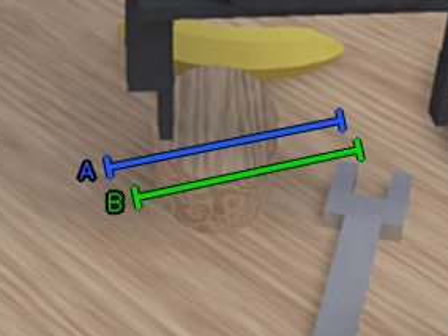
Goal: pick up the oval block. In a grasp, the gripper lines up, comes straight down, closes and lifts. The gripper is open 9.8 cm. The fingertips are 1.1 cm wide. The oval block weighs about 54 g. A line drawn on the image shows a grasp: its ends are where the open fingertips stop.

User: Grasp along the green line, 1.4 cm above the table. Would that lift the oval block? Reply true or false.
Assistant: true
